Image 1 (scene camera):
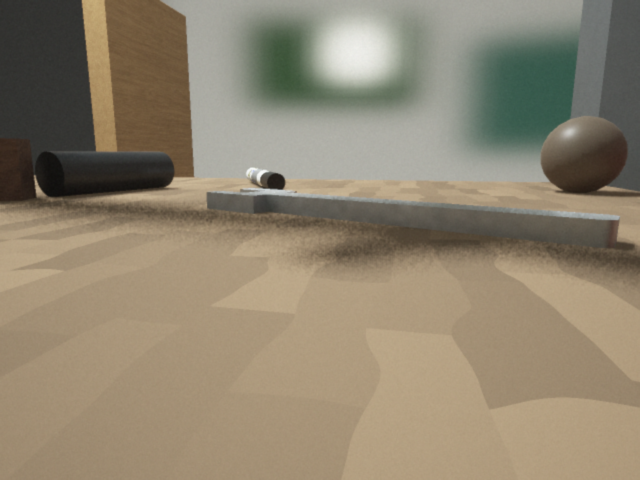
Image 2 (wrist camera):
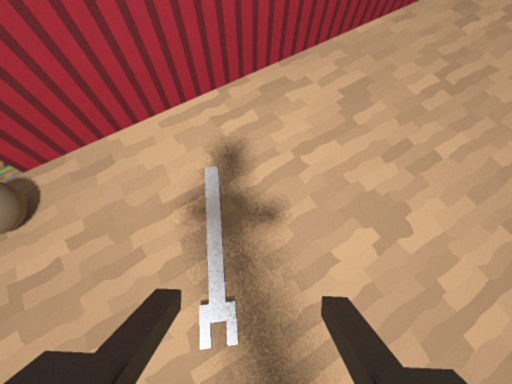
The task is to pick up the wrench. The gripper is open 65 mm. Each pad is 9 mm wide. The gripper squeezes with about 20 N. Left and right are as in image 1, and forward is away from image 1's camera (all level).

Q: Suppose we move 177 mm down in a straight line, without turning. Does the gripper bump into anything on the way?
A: Yes
